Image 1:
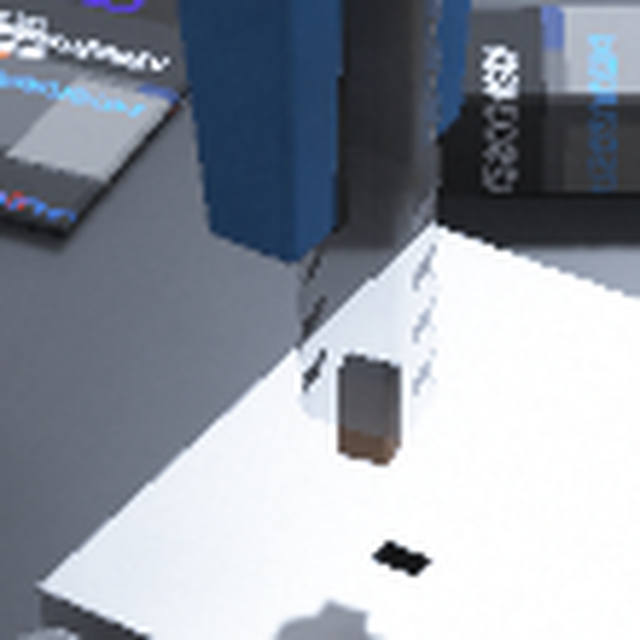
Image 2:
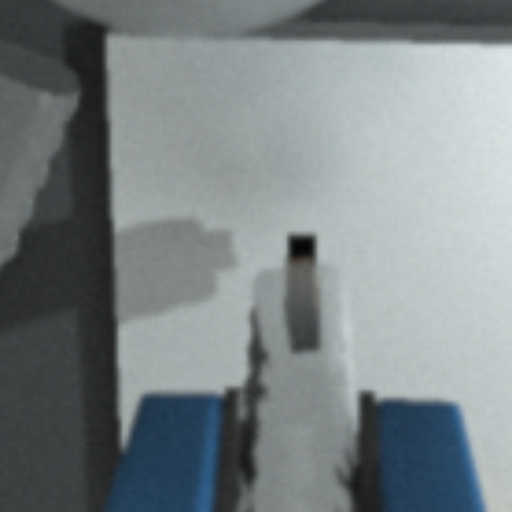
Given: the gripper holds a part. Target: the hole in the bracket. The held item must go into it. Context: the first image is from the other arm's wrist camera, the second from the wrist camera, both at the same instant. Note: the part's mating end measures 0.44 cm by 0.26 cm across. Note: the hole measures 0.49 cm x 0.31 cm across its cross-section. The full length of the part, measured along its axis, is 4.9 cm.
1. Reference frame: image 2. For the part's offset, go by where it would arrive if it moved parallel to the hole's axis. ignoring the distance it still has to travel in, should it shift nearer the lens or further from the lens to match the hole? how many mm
further from the lens, 3.3 mm
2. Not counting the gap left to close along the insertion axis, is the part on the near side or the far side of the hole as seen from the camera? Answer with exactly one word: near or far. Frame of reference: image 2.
near
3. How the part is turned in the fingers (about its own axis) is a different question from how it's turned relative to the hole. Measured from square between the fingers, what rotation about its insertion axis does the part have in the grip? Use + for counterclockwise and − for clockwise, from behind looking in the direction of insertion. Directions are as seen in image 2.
10°
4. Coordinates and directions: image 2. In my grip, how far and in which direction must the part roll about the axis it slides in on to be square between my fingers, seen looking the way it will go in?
10° clockwise
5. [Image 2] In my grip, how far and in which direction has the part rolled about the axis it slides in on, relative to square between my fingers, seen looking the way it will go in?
10° counterclockwise
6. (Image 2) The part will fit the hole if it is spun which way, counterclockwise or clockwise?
clockwise
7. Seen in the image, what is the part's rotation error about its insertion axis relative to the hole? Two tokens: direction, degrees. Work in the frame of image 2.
anticlockwise 10
